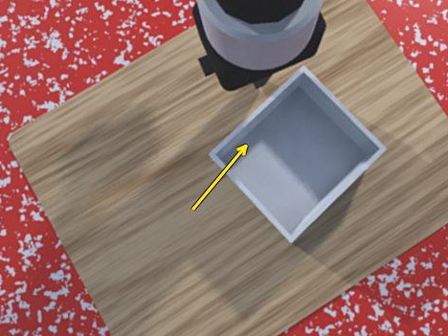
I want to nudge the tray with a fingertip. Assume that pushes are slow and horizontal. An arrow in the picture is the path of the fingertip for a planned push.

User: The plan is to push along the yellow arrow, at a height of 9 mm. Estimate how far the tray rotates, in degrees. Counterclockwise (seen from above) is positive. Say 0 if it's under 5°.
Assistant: -23

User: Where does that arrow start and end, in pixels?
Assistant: From (193, 208) to (245, 145)
